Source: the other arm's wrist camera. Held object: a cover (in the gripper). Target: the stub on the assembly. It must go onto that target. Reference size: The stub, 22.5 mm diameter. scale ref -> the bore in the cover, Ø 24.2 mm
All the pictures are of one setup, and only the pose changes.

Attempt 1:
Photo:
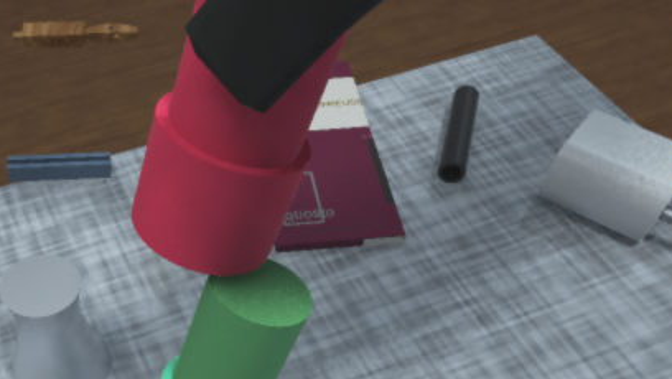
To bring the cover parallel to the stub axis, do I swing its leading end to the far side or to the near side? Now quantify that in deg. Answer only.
0.0°

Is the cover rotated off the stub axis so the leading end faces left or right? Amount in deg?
0.0°
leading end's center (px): (201, 229)
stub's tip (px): (261, 288)
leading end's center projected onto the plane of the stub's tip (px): (198, 239)

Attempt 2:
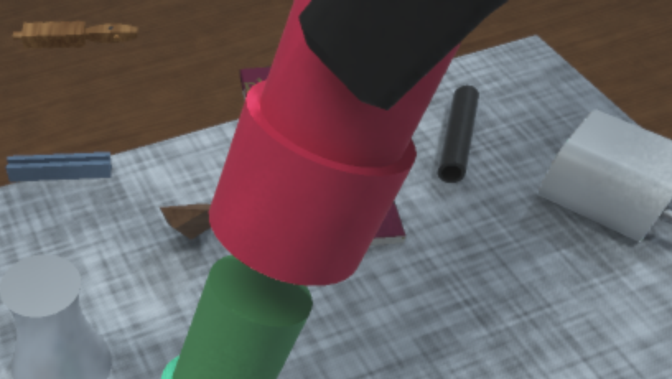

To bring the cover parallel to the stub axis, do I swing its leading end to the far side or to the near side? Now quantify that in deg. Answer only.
0.0°

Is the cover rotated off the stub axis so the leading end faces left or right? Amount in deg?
0.0°
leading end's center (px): (284, 234)
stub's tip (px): (261, 288)
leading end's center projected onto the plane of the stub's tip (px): (261, 288)

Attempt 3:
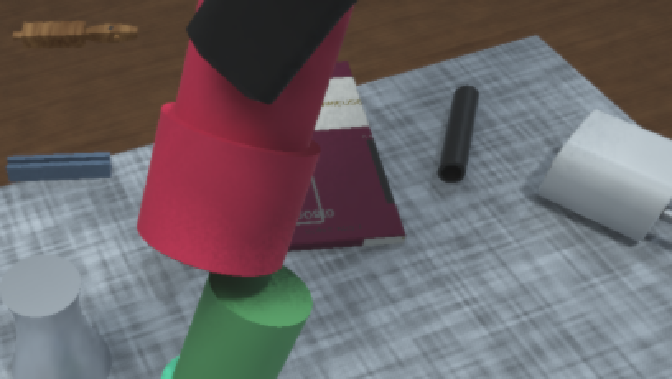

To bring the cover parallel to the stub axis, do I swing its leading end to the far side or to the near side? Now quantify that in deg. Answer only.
14.0° to the far side

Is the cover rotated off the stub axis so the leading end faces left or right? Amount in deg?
4.5° right
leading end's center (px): (210, 243)
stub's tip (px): (261, 288)
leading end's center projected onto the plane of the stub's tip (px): (203, 262)

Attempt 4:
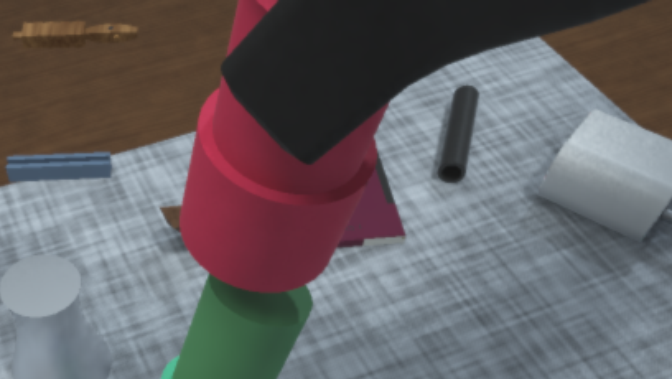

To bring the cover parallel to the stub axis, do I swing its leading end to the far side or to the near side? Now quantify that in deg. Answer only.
14.7° to the near side

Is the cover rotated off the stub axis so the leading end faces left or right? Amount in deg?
1.9° right
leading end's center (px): (257, 229)
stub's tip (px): (261, 288)
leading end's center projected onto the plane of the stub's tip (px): (237, 278)
